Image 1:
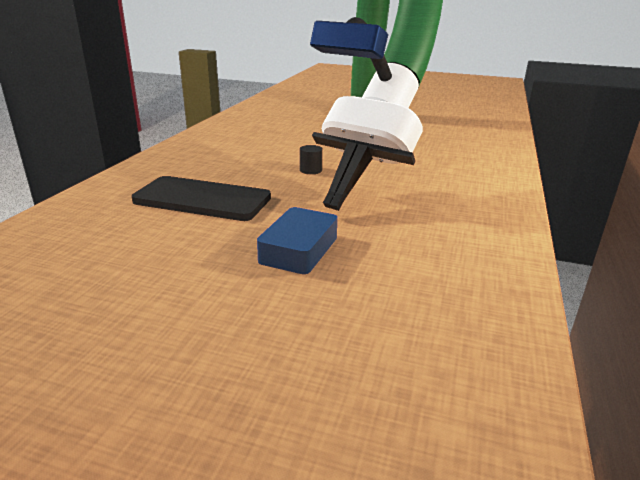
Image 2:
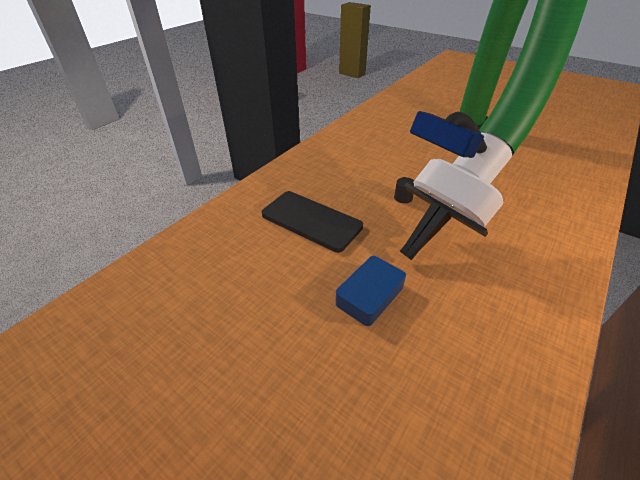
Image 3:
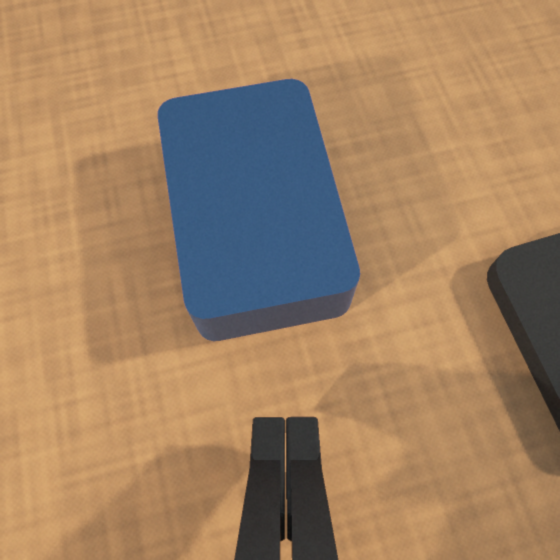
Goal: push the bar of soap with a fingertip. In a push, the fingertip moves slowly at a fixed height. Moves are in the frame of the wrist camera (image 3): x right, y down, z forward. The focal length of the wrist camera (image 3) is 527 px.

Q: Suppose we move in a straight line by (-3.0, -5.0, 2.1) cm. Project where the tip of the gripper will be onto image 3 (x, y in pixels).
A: (187, 247)

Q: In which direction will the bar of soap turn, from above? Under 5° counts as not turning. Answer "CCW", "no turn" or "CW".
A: CW
